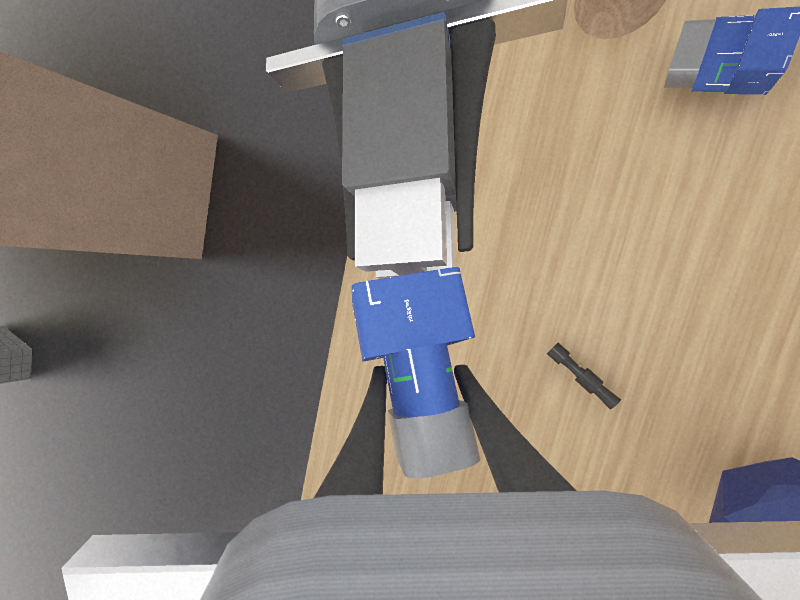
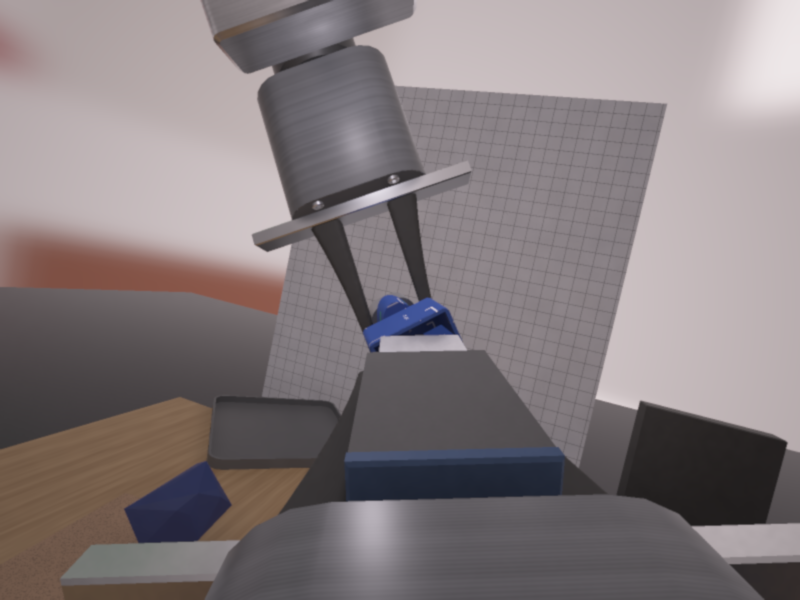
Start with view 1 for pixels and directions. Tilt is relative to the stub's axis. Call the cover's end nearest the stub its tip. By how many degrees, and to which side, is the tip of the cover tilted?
10.4° to the left
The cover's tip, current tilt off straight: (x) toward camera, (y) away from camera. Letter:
y
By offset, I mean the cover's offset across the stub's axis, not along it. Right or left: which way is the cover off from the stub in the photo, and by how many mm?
Left, 3 mm
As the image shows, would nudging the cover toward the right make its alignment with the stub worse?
No
